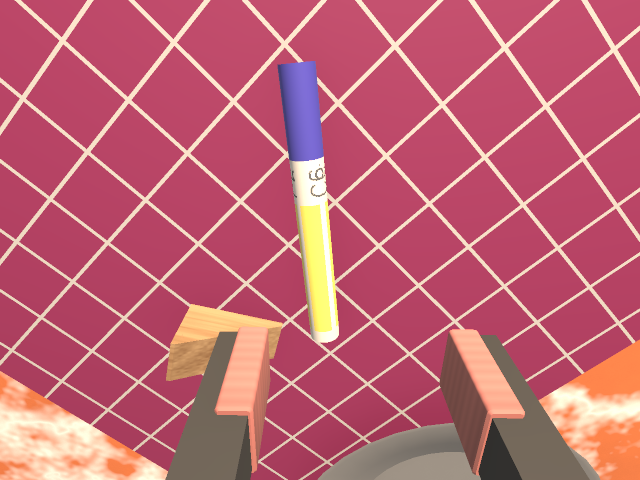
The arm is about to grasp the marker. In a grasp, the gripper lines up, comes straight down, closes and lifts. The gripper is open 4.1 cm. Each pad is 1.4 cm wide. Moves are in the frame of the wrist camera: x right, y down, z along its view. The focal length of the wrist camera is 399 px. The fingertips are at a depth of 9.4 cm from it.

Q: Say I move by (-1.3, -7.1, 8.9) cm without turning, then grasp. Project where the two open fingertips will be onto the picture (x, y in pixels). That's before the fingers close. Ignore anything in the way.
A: (265, 143) and (355, 145)

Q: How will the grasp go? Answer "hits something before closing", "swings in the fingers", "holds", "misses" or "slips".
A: holds
